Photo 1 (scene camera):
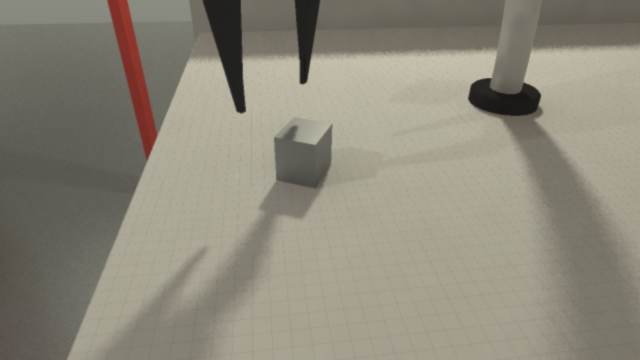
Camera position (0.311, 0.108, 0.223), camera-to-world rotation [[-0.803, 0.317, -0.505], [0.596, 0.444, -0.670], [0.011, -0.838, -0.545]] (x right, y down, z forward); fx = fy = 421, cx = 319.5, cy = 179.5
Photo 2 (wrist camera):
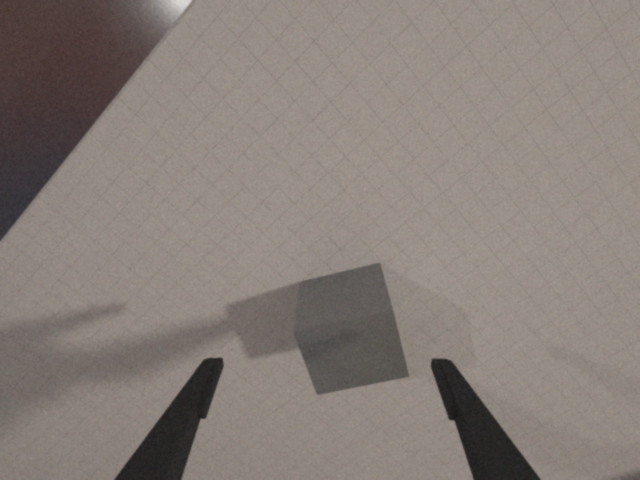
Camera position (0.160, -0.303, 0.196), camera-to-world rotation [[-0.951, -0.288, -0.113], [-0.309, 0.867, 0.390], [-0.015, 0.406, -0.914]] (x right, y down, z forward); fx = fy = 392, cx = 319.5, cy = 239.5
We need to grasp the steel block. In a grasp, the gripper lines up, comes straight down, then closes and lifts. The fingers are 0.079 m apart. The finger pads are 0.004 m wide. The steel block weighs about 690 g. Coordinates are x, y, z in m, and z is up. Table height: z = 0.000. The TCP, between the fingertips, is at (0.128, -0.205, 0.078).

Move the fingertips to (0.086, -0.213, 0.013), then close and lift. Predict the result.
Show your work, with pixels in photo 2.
Open fingertips: (332, 286) and (479, 286)
Their height above the table: 0.013 m
Way in: a finger hits the steel block at (328, 327).
Answer: A finger hits the steel block on the way in.

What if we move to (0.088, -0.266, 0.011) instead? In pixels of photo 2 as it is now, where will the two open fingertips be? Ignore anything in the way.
(362, 194) and (525, 194)

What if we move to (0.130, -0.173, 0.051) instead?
(217, 370) and (383, 371)

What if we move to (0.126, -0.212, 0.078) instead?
(230, 346) and (442, 347)

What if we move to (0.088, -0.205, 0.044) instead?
(323, 333) and (491, 333)
